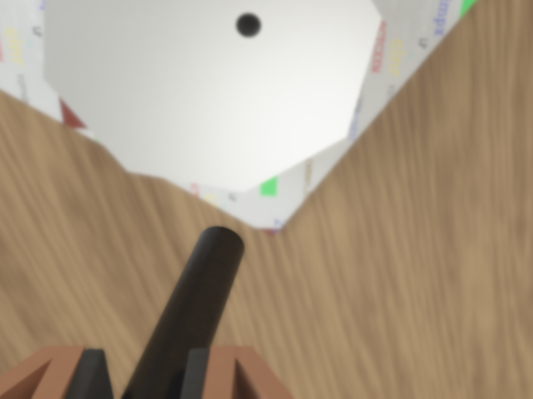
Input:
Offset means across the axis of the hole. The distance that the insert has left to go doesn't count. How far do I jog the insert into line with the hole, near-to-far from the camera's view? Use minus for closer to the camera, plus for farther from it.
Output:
-10.6 mm

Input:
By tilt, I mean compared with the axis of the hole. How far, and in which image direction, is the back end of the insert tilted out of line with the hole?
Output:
10° to the left

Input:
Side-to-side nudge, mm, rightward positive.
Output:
-2.3 mm

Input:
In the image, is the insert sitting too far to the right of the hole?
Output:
Yes

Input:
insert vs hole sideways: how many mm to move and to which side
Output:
2.3 mm, left
